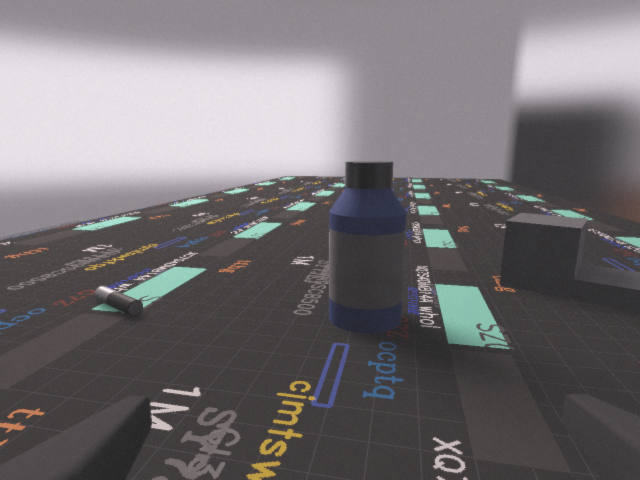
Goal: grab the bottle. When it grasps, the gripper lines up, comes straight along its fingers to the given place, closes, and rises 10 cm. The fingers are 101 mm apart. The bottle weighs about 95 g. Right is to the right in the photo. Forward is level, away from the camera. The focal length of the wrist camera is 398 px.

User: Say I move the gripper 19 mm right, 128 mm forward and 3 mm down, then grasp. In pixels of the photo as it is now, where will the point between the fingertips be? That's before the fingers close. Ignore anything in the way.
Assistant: (369, 267)

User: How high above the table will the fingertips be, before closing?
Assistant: 40 mm

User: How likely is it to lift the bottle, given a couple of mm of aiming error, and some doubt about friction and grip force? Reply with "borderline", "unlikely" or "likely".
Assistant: unlikely

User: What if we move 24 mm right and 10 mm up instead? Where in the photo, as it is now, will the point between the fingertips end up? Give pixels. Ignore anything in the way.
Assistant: (458, 371)

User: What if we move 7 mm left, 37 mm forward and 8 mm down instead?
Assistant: (327, 362)

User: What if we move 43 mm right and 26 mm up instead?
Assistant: (548, 313)

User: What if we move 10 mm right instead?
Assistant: (397, 410)

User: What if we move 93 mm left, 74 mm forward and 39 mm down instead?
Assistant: (132, 380)

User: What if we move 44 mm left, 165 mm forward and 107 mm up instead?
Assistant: (262, 71)

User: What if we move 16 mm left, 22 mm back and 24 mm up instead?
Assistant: (280, 370)
